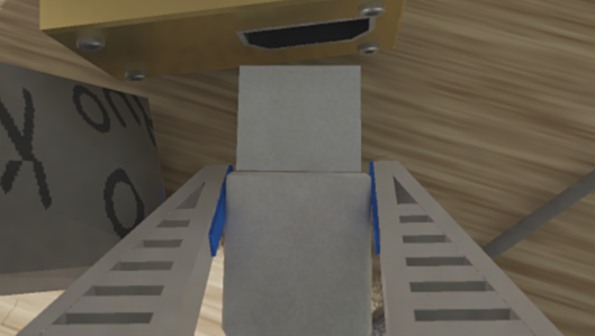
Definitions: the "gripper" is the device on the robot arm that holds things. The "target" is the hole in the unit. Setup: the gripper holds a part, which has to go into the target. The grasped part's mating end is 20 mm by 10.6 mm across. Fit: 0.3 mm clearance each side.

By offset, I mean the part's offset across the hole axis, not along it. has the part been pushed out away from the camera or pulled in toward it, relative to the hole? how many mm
pushed out away from the camera, 4 mm
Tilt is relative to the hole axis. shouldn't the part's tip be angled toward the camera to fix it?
no
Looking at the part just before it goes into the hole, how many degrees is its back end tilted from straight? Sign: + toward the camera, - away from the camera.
-3°
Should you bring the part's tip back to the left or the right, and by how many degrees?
The left, 7°
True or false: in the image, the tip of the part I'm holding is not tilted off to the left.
True
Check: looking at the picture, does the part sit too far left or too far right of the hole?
Too far left
